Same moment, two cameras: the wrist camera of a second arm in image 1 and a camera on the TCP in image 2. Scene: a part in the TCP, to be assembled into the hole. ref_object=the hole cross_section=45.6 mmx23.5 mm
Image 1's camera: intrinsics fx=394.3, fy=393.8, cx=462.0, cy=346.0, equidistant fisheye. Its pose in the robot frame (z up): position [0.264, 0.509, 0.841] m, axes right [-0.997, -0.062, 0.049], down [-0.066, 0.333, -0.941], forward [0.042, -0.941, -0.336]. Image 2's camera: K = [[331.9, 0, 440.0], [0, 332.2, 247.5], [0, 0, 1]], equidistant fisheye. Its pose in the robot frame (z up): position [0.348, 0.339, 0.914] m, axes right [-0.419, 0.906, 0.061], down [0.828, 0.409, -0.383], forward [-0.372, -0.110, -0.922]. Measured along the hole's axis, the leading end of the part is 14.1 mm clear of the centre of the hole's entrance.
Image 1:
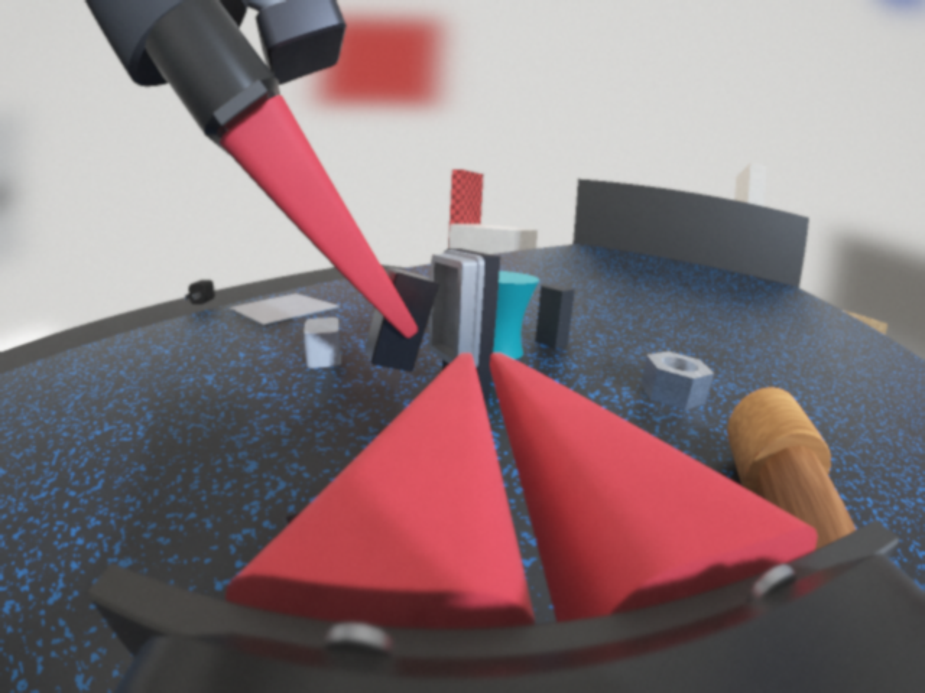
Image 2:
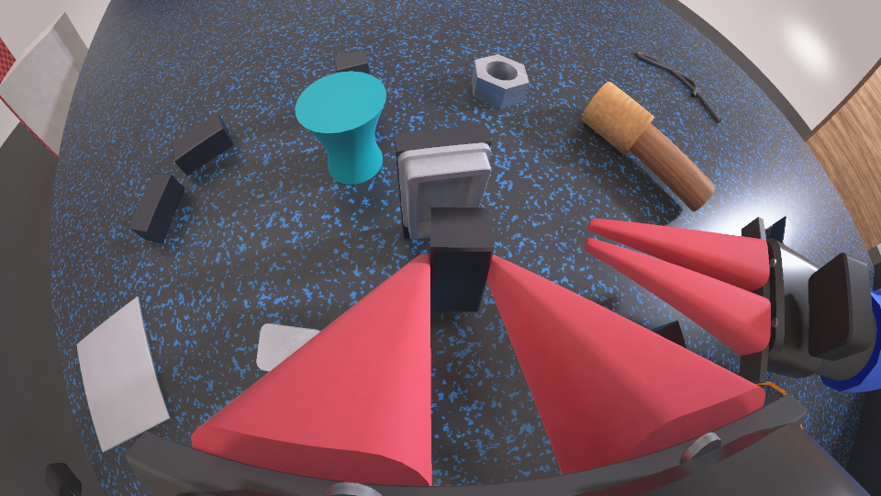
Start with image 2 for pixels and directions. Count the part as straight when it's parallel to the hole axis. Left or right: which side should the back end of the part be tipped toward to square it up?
Right
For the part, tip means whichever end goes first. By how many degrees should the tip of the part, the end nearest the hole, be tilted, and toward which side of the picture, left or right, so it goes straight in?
7° to the left
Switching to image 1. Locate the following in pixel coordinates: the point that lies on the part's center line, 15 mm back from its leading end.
[390, 316]
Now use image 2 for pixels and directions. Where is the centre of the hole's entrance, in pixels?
[445, 209]
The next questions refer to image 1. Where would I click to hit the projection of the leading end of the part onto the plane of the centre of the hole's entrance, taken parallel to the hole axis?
[445, 320]
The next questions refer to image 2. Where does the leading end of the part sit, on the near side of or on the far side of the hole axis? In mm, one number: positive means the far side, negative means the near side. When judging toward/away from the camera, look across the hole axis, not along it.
5.1
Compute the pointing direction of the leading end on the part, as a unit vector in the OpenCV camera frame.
[-0.02, -0.77, 0.64]
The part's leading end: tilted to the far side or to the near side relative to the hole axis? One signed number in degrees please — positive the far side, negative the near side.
19
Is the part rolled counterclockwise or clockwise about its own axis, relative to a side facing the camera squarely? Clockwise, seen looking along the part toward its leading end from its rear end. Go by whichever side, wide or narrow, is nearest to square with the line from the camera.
Clockwise
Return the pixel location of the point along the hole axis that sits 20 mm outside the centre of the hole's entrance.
[455, 252]
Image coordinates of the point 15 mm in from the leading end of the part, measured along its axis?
[457, 273]
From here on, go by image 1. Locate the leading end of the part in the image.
[420, 323]
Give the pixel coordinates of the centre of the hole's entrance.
[443, 309]
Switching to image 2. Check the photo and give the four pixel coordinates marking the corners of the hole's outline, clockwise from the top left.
[417, 182], [481, 175], [465, 228], [417, 236]
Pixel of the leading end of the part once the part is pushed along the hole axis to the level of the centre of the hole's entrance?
[449, 214]
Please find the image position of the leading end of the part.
[455, 243]
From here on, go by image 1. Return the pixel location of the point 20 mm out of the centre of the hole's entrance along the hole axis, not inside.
[407, 314]
